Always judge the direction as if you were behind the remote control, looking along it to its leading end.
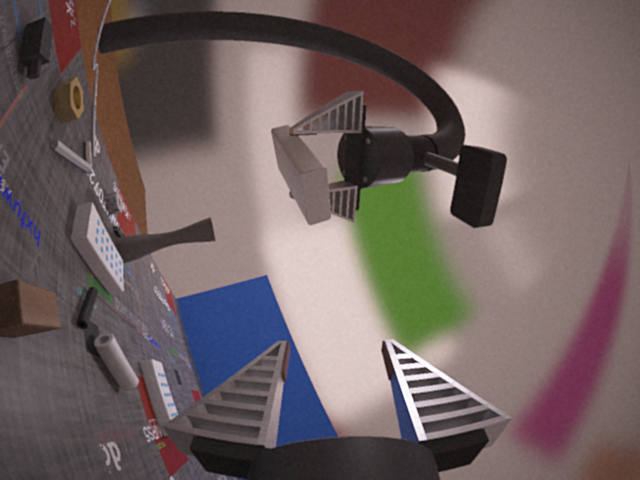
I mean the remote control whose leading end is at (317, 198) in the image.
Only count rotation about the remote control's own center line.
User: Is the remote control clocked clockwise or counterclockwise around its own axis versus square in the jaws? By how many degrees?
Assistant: 13 deg clockwise
